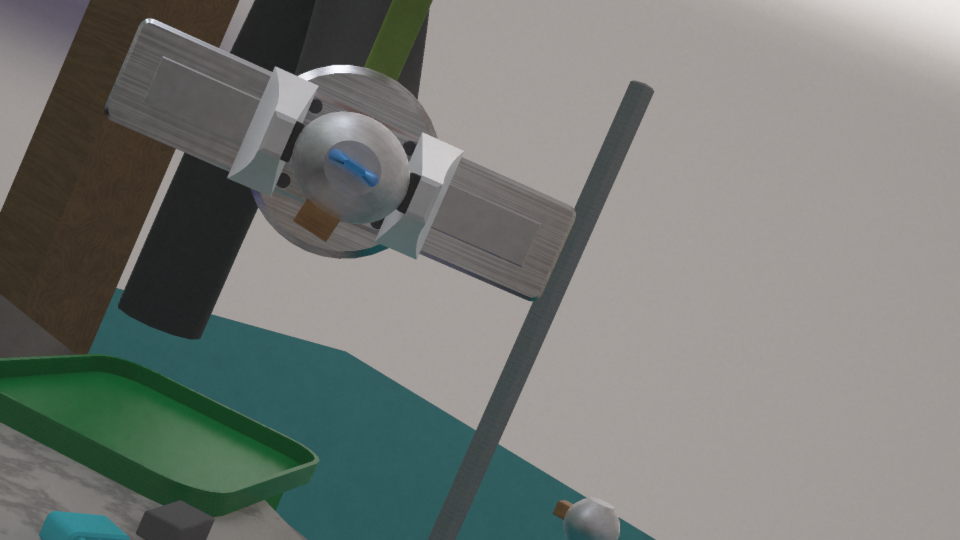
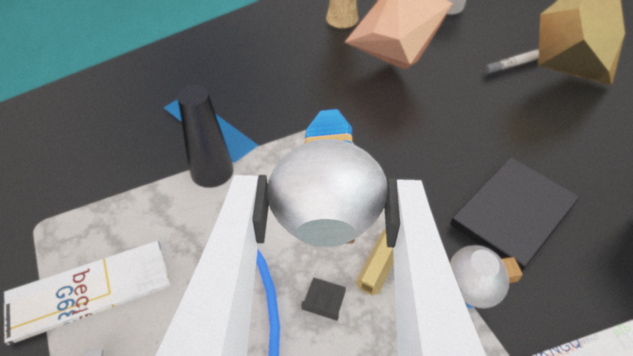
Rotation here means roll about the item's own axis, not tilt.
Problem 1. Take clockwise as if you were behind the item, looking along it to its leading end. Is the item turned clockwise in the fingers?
no
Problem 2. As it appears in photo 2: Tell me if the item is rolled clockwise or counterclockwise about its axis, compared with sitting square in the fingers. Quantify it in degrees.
9.9 degrees counterclockwise
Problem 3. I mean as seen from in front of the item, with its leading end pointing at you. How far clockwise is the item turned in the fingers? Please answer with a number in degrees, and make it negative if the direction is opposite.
9.9
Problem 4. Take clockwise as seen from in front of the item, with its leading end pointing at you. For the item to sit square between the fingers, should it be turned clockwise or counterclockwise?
counterclockwise
